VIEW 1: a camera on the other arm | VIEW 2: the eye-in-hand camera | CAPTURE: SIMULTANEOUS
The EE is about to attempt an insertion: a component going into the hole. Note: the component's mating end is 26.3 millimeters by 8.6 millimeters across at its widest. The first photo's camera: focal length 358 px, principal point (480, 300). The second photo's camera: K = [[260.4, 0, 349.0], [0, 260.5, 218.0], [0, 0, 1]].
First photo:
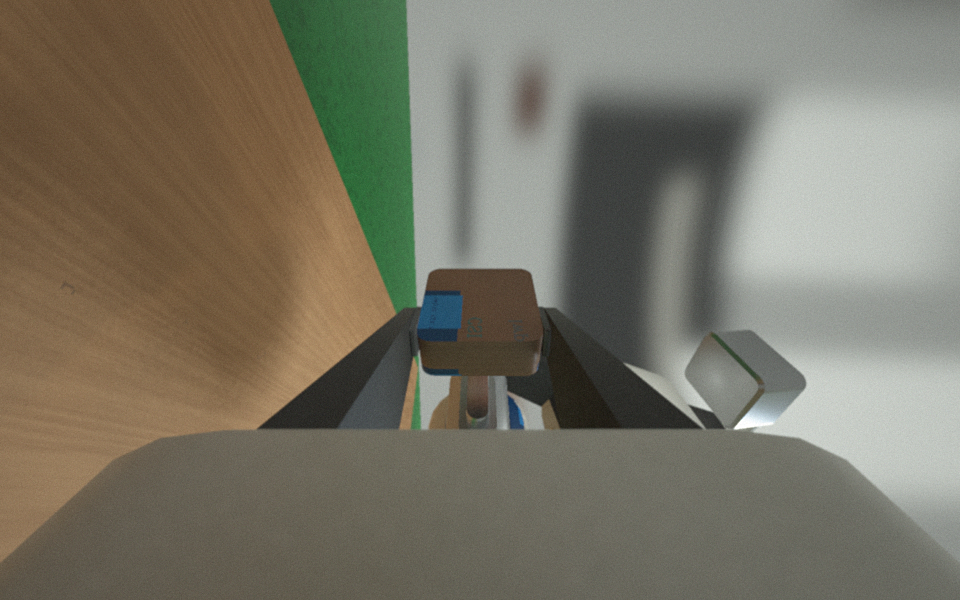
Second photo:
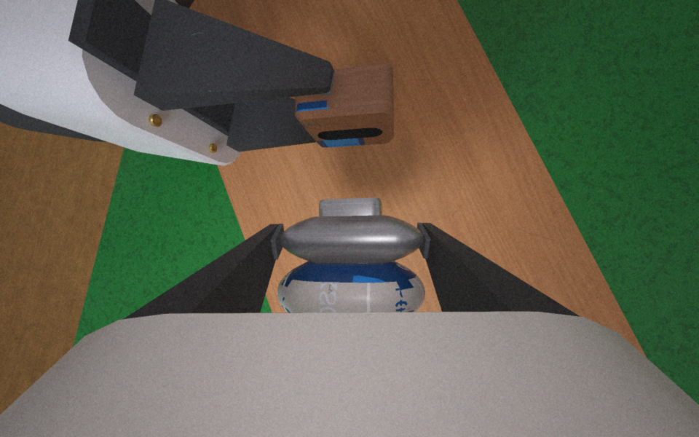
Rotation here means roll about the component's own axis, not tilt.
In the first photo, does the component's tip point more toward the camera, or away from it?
Toward
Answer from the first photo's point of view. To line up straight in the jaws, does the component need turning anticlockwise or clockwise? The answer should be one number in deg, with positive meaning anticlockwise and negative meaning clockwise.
9
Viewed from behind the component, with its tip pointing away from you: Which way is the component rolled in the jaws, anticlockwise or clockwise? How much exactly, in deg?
9° anticlockwise
